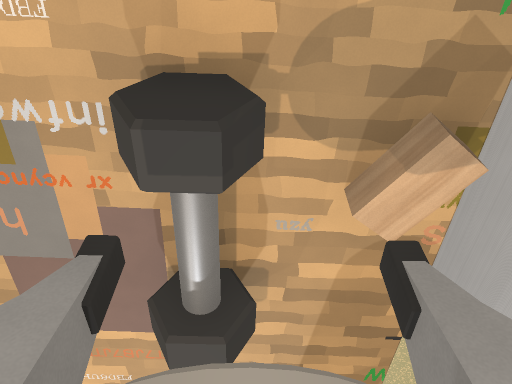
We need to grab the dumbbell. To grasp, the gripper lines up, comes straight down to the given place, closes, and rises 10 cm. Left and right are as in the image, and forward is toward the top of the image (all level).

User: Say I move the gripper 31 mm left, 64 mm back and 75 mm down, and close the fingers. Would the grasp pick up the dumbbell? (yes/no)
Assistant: no

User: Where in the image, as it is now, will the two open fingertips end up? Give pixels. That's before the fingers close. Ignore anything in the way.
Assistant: (127, 240) and (266, 242)

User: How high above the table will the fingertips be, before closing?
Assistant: 38 mm

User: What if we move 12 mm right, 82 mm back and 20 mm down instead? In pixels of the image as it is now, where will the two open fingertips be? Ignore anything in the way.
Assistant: (198, 355) and (365, 357)

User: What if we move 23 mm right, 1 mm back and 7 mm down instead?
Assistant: (206, 236) and (451, 240)

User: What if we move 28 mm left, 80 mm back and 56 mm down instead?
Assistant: (129, 287) and (272, 290)

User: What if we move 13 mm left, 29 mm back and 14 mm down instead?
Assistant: (112, 282) and (320, 285)
